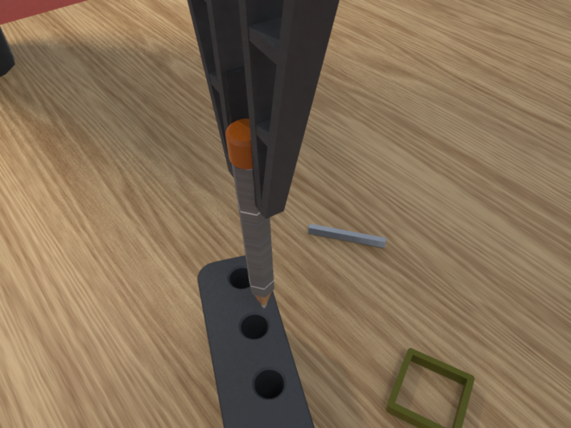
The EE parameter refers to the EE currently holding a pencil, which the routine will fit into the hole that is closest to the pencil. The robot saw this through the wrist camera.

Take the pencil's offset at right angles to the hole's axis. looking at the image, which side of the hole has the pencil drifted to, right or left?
right

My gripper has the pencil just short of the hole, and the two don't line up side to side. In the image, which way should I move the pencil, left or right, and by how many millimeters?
Left, 5 mm

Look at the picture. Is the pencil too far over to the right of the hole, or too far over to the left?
right

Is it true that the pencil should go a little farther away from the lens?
No

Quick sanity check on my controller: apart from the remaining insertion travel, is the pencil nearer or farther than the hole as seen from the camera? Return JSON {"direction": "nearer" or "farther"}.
{"direction": "farther"}

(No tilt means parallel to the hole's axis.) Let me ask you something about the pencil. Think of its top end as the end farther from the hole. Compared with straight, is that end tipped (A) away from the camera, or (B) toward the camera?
B

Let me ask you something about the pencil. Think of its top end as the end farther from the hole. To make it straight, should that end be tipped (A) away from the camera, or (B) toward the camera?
A
